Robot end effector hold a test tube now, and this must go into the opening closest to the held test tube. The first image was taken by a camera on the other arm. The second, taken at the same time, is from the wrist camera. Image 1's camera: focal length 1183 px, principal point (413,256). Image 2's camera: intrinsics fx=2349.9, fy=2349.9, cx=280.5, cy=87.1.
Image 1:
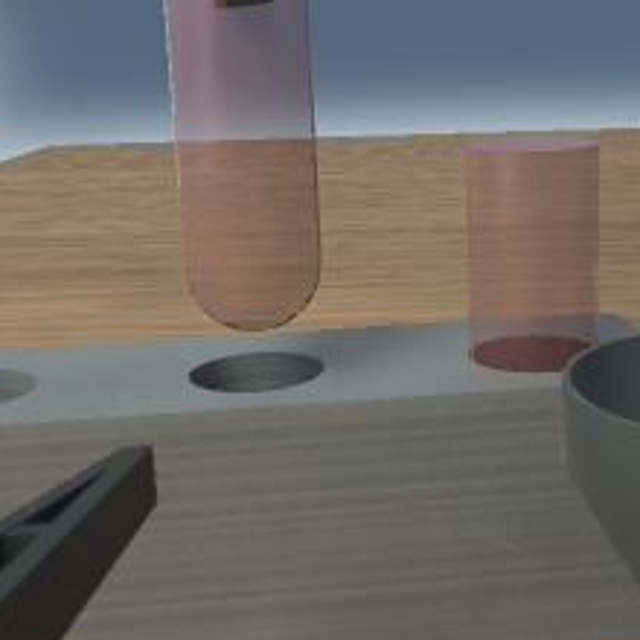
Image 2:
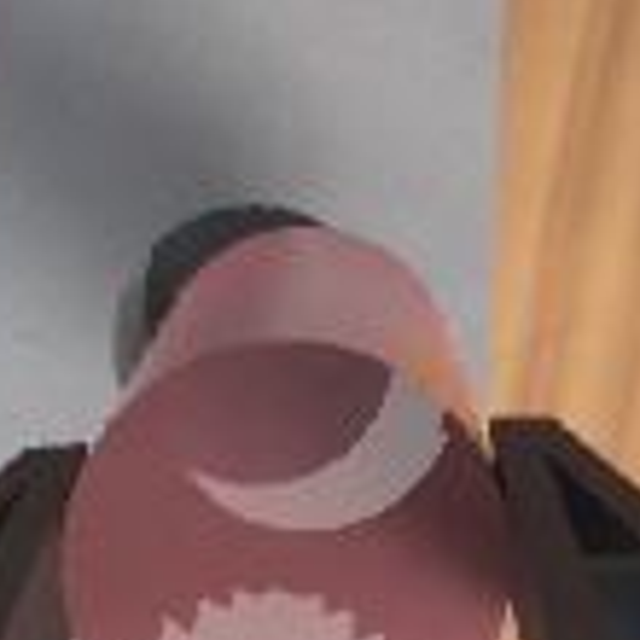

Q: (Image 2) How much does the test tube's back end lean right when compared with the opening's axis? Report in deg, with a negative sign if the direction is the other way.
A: 0

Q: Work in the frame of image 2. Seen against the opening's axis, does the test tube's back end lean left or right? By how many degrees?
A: 0 degrees
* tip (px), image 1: (257,328)
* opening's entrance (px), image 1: (256,371)
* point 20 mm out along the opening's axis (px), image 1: (249,248)
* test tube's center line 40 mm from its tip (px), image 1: (241,67)
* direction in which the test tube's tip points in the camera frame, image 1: [0.03, 0.98, 0.20]
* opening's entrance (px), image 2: (253,345)
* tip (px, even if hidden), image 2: (308,356)
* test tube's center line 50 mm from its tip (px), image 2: (291,505)
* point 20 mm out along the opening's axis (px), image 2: (241,389)
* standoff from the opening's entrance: 8 mm
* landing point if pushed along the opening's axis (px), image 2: (309,339)
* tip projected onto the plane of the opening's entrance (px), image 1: (260,379)
